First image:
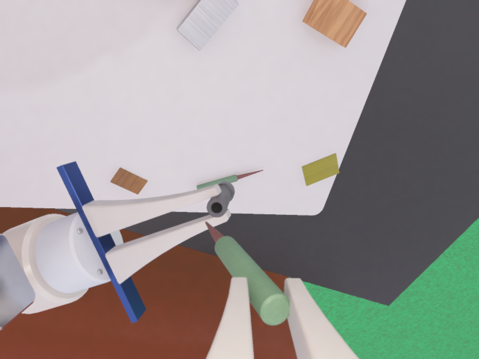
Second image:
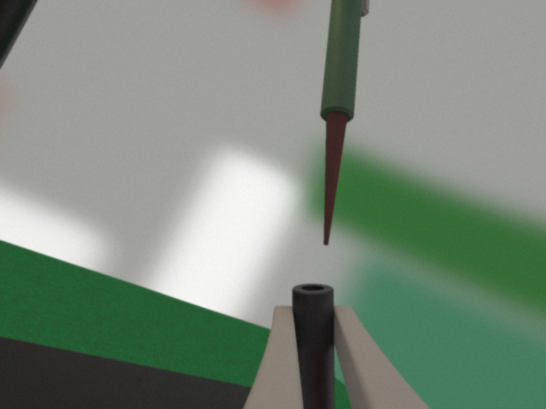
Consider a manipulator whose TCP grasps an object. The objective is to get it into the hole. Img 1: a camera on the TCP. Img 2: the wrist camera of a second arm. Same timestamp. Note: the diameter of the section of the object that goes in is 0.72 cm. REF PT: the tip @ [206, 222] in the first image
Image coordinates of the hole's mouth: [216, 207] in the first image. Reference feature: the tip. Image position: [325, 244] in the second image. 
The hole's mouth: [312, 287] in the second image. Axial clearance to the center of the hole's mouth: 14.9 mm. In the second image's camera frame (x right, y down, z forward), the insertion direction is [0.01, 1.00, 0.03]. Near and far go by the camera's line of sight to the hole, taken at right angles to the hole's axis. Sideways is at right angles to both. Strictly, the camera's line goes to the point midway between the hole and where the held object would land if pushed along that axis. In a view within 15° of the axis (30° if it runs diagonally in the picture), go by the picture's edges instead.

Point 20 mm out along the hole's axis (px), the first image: [212, 215]
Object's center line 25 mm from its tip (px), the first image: [215, 234]
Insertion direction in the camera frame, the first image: [0.06, -0.17, 0.98]
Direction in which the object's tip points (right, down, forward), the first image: [-0.31, -0.16, 0.94]
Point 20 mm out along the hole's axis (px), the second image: [312, 226]
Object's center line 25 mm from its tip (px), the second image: [332, 169]
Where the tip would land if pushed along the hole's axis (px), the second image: [326, 292]
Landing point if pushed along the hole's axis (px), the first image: [209, 216]

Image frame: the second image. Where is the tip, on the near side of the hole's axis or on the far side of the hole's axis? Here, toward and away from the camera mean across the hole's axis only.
Near side

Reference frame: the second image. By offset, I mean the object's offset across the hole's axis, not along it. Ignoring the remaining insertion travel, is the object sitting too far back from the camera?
No.

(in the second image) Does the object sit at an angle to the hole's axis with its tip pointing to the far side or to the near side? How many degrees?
20° to the near side

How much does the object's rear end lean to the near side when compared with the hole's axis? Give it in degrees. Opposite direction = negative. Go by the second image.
-20

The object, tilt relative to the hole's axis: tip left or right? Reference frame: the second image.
Left

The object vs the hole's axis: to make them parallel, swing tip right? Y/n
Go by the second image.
Yes

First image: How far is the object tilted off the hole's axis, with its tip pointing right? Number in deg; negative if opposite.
-19

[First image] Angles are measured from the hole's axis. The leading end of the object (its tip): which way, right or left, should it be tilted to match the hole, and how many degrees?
Right, 19°

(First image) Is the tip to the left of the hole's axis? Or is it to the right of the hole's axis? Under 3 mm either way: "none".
none
